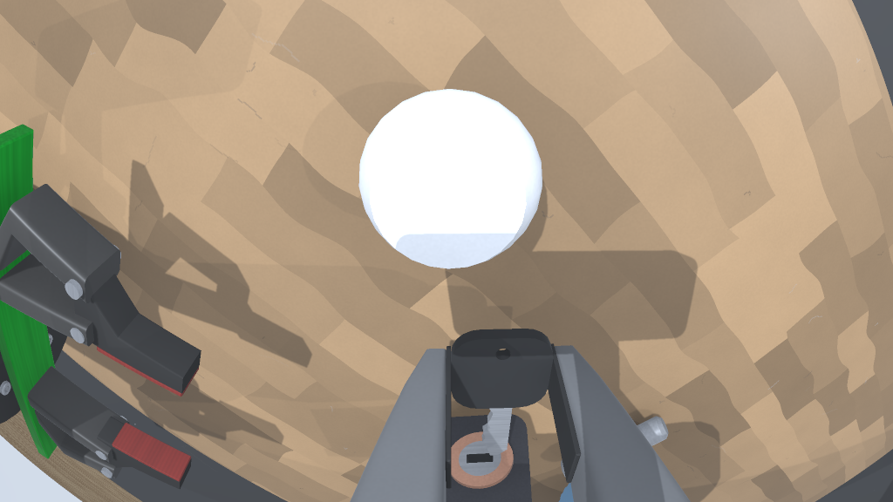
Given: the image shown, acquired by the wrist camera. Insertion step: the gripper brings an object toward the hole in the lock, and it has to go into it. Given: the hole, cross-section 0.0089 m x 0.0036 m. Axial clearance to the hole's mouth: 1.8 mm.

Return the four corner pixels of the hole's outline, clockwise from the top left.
[466, 454], [493, 452], [493, 461], [466, 463]
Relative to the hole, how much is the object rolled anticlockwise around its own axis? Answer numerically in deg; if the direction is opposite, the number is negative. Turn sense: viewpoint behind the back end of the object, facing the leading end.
3
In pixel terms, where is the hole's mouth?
[479, 458]
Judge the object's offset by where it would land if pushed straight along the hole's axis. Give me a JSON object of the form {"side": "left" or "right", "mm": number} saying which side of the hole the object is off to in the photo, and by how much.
{"side": "right", "mm": 4.8}
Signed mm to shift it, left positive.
4.8 mm
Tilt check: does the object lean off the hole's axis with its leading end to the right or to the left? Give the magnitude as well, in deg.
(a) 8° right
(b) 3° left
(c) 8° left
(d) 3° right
c
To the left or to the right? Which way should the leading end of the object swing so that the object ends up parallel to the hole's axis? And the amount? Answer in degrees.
right, 8°
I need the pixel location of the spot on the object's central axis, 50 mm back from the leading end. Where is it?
[503, 338]
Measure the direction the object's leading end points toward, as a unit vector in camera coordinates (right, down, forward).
[0.02, 0.87, 0.50]
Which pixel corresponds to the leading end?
[493, 451]
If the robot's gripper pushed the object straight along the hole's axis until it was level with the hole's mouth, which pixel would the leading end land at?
[494, 454]
